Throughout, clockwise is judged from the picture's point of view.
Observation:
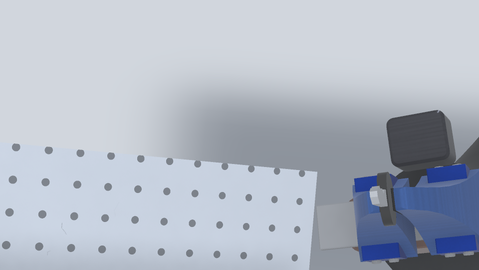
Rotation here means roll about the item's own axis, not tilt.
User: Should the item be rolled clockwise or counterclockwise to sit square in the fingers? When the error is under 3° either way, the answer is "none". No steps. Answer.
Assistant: none
